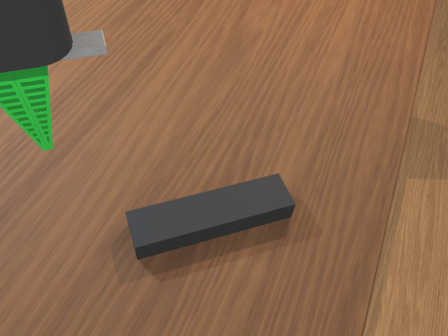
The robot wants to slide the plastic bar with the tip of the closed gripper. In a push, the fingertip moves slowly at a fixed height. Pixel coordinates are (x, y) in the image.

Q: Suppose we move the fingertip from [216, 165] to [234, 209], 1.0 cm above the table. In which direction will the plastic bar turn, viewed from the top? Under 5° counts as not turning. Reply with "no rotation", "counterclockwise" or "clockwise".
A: clockwise

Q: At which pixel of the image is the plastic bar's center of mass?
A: [211, 214]
